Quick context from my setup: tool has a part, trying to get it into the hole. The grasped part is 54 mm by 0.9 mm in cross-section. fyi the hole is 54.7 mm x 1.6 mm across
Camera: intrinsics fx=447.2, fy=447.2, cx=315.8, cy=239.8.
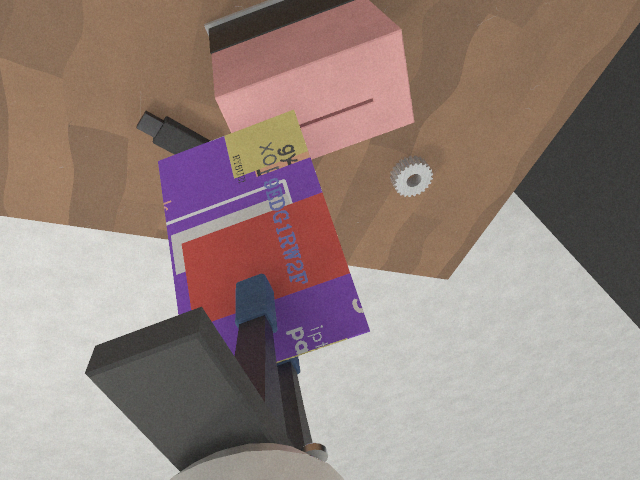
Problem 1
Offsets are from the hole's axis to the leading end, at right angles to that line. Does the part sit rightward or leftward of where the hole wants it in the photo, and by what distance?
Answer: Leftward, 36 mm
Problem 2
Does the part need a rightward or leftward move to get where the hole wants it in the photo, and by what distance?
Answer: Rightward, 36 mm
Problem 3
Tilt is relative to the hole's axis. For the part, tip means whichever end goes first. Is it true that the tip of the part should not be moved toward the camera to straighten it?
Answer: Yes
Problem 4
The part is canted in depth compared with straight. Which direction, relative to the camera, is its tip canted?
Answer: Toward the camera
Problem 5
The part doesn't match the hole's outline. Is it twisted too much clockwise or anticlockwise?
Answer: anticlockwise
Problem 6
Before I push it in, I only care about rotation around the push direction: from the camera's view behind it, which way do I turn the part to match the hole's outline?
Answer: Clockwise
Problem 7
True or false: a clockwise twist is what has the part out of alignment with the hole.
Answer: False
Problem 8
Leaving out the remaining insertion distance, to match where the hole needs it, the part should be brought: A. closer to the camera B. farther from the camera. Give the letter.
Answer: B
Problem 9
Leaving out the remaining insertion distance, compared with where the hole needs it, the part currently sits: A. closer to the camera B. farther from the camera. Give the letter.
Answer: A
